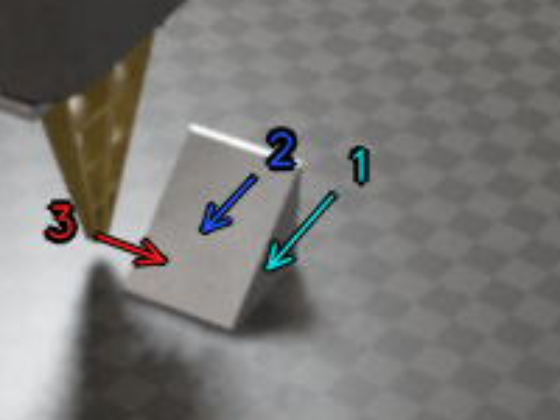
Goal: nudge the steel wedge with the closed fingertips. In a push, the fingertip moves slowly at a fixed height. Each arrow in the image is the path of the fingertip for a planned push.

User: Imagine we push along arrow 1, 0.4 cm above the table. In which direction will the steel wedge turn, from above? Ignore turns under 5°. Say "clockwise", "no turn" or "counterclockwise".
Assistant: clockwise
